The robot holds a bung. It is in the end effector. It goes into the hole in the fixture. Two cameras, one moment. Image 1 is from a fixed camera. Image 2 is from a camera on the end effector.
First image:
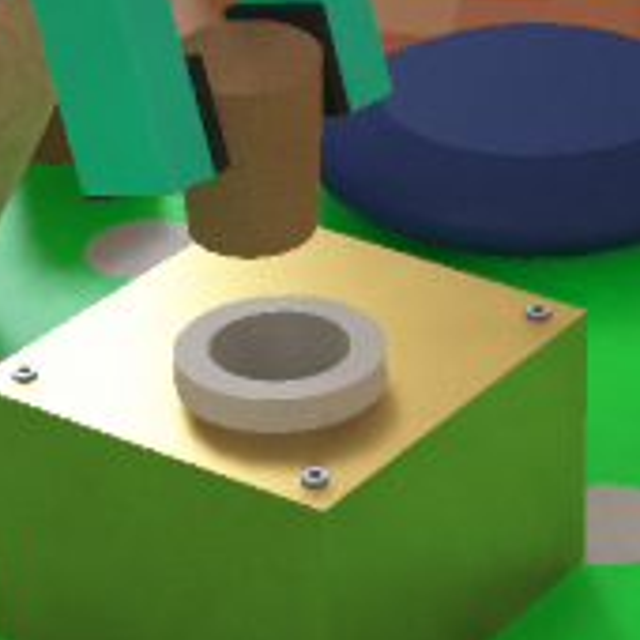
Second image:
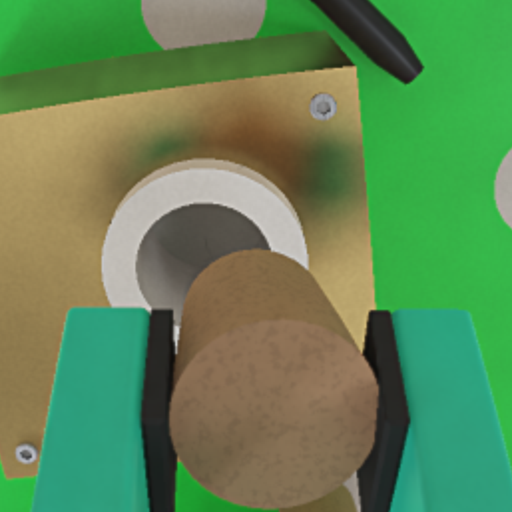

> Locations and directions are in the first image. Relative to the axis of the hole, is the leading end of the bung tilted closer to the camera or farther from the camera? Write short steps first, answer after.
If it were straight, the bung would be seen about 63° from end-on
It's seen about 58° from end-on
Its rear end leans 63 - 58 = 5° closer to the camera, so its leading end points farther from the camera
=> farther
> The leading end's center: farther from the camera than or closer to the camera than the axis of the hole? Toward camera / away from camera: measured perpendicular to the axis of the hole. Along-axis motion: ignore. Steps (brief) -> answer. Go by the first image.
The first image: leading end at (252, 224), hole at (279, 345)
The second image: leading end at (254, 318), hole at (204, 269)
Let g be the gap along the axis, d the offset away from the first image's camera, and s the offset to the right in the first image
s ≈ -3.2 mm
In the first image it looks 17.3 mm out along the axis: 0.87 g + 0.49 d = 17.3
In the second image it looks 6.8 mm across the axis (right is positive): -0.64 d - 0.77 s = 6.8
Solving: g = 23.7 mm, d = -6.8 mm
=> closer
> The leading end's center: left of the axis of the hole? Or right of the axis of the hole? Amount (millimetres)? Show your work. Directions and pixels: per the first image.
Leading end at (252, 224), hole at (279, 345)
Gap along the axis ≈ 23.7 mm
Pushed straight in, it lands at (258, 369)
Its miss has a component of 21.7 px left
Scale that way ≈ 6.86 px/mm
Offset = 21.7 / 6.86 = 3.2 mm
=> 3.2 mm left
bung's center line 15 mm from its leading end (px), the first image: (248, 133)
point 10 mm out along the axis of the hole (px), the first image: (277, 285)
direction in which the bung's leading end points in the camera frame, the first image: [0.00, 0.86, 0.51]
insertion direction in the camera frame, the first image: [0.00, 0.90, 0.44]
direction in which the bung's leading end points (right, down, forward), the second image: [-0.07, -0.41, 0.91]
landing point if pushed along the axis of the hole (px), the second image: (250, 252)
